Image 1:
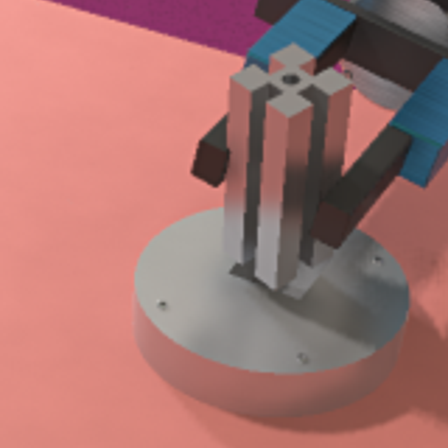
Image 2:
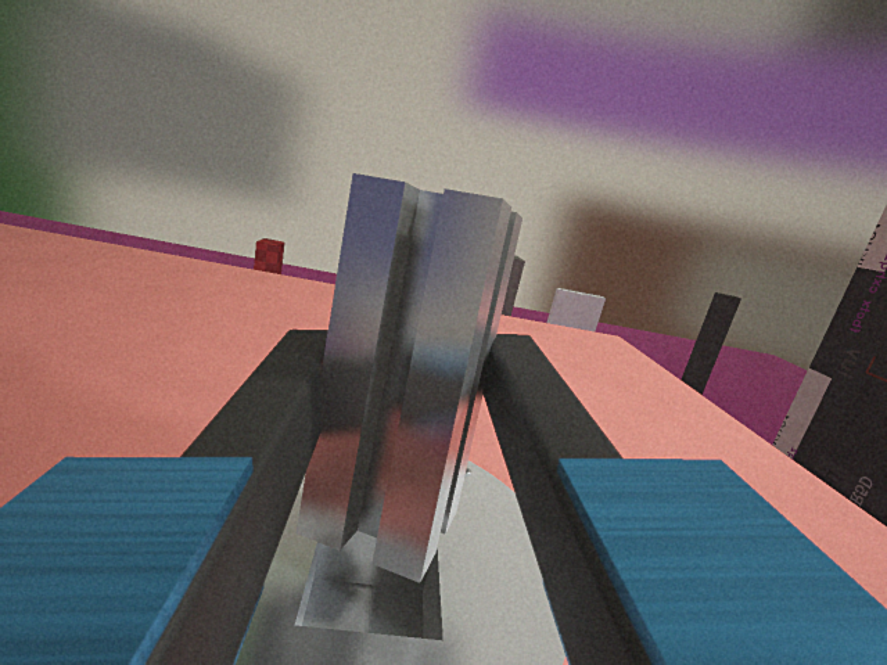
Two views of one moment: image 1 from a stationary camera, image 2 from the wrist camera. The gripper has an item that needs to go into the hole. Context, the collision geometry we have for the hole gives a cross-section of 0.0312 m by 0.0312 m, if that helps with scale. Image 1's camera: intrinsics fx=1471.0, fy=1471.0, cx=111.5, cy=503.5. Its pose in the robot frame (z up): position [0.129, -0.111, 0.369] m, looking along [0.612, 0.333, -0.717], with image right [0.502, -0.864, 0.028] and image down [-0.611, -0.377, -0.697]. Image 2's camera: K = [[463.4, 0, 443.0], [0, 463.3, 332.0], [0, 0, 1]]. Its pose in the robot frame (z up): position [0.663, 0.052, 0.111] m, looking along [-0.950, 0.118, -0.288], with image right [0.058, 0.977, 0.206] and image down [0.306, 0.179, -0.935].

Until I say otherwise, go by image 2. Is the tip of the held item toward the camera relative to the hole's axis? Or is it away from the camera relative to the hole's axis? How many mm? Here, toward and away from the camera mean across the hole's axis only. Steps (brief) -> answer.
Image 2: tip at x=383, y=522, hole at x=376, y=573
Image 1: tip at x=277, y=252, hole at x=280, y=265
Let g be the gap along the axis, d the offset away from image 2's camera, and s the offset to the right in image 2
s ≈ -0.8 mm
In image 2 it looks 11.3 mm out along the axis: 0.71 g + 0.71 d = 11.3
In image 1 it looks 4.6 mm out along the axis: 0.81 g - 0.53 d + 0.26 s = 4.6
Solving: g = 9.9 mm, d = 6.0 mm
Final answer: away, 6.0 mm

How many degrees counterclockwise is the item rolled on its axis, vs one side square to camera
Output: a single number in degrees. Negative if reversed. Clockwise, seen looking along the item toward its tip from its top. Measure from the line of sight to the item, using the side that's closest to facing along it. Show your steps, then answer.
Across its tip, its midline runs from x=330, y=502 to x=440, y=543
Square to the camera, that would run from x=323, y=511 to x=443, y=532
So it's rolled about 17° clockwise
Final answer: -17

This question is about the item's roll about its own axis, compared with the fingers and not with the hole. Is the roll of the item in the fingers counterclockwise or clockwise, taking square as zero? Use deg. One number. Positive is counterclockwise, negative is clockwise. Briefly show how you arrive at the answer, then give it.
Across its tip, its midline runs from x=330, y=502 to x=440, y=543
Square in the fingers, that would run from x=322, y=513 to x=443, y=530
So it's rolled about 20° clockwise
Final answer: -20

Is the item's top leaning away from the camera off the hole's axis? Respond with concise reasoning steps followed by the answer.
Tip at x=383, y=522
50 mm back along its center line: x=421, y=326
If it were straight, that would be at x=422, y=332
The difference has a component of 7.4 px away from the camera
At about 1.32 px/mm, that's 7.4 / 1.32 = 5.6 mm
Its top leans asin(5.6 / 50) = 6° that way, so its tip points toward the camera
Final answer: yes

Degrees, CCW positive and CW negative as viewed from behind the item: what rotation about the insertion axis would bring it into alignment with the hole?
21°
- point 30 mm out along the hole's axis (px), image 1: x=289, y=201
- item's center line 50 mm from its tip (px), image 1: x=285, y=147
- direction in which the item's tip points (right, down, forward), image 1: [0.03, 0.62, 0.78]
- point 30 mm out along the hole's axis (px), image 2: x=398, y=467
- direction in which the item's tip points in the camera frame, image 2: [-0.20, 0.96, 0.18]
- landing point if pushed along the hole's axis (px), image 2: x=377, y=554
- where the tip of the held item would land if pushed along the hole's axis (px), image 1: x=274, y=273

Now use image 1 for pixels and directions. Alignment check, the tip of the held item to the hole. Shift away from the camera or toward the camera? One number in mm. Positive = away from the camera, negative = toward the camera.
5.8

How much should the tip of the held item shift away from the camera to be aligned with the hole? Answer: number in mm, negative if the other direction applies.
5.8

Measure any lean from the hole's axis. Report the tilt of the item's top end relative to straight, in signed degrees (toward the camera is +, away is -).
+6°

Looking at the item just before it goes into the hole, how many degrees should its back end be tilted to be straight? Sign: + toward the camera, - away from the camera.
-6°
